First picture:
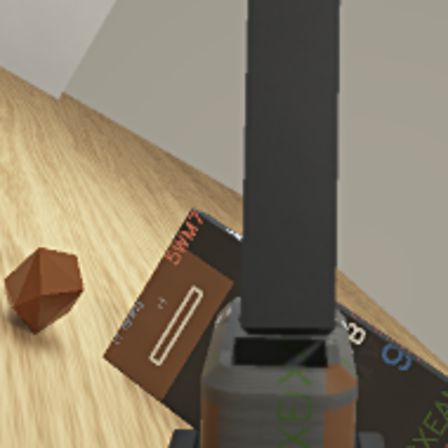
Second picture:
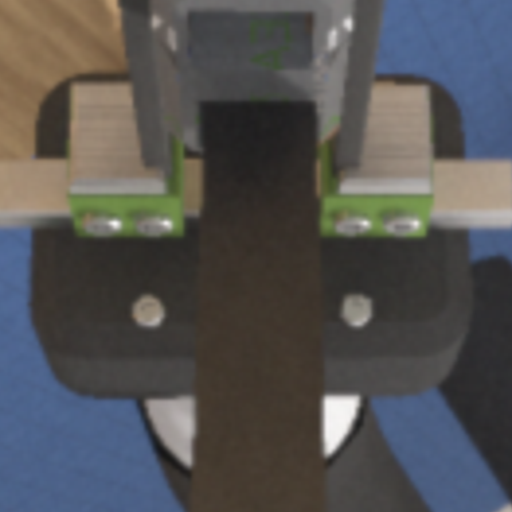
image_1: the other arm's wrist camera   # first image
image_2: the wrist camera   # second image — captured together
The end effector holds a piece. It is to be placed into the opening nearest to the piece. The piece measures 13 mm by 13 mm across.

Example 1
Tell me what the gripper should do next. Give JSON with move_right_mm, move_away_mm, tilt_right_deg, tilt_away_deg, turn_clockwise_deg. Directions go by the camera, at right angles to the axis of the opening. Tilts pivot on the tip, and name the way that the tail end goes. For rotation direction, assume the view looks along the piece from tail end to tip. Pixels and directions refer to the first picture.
{"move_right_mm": -1.0, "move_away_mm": -1.8, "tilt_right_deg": 1, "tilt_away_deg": -19, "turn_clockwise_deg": 0}
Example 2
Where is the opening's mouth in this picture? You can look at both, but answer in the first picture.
[279, 351]
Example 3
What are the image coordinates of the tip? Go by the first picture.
[287, 334]
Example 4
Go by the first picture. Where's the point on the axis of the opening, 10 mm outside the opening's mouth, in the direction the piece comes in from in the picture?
[281, 282]
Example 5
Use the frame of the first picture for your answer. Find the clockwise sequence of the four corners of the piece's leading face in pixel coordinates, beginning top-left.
[244, 331], [331, 333], [327, 336], [247, 334]
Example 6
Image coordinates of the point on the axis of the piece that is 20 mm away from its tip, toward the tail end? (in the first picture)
[290, 195]
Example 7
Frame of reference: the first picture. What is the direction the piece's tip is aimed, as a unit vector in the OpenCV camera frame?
[-0.01, 1.00, -0.09]
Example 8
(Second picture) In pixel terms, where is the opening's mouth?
[251, 126]
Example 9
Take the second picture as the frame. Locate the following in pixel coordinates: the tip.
[260, 135]
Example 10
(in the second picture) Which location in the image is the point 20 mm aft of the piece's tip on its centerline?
[259, 266]
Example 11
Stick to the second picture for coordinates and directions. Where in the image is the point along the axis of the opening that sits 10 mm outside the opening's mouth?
[252, 202]
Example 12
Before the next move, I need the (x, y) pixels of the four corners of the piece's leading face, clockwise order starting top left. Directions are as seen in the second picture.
[209, 100], [311, 101], [309, 169], [211, 168]
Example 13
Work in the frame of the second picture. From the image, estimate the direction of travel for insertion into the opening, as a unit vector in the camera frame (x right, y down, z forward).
[-0.03, -0.95, 0.31]
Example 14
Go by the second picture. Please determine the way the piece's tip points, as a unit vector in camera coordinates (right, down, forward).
[-0.03, -0.80, 0.60]
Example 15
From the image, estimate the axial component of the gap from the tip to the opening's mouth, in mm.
2.1
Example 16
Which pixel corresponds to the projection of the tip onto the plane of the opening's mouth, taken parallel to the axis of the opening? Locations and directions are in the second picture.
[260, 119]
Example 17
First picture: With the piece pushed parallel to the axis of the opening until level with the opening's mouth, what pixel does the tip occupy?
[287, 348]
